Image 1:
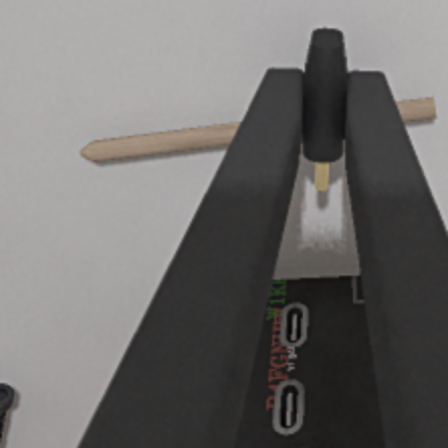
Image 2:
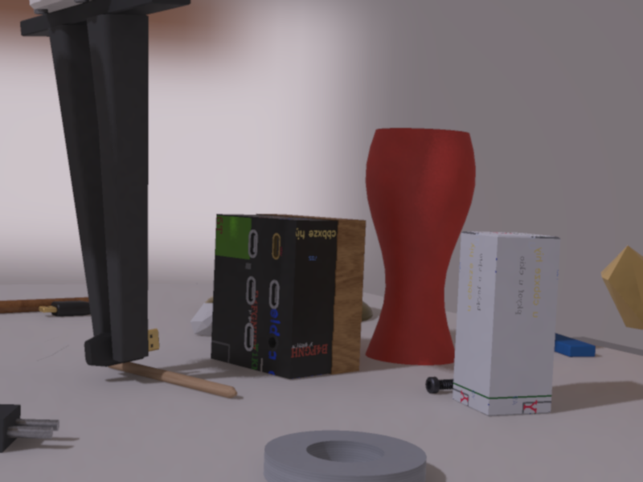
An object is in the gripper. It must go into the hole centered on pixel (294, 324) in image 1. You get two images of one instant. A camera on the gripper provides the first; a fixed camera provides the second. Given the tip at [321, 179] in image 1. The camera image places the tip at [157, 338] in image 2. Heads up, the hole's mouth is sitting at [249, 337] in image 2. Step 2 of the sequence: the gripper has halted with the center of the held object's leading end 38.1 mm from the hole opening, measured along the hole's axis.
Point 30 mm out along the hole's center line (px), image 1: [282, 211]
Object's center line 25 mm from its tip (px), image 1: [326, 54]
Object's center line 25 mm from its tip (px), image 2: [96, 351]
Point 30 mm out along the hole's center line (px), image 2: [187, 343]
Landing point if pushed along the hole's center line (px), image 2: [236, 331]
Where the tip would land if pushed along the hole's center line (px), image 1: [332, 327]

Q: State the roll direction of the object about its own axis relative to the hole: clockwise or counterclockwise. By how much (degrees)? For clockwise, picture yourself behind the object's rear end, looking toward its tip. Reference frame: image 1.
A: 0°

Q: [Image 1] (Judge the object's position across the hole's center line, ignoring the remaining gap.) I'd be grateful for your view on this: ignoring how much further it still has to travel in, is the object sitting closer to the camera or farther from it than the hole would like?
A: closer

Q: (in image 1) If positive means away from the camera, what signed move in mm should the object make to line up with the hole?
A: +1.9 mm

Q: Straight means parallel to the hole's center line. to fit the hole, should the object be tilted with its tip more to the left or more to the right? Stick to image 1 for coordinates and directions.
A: right

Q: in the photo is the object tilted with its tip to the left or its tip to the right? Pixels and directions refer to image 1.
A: left

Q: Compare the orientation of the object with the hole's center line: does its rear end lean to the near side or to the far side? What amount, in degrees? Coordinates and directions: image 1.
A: Far side, 6°

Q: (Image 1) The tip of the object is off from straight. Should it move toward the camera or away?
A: away
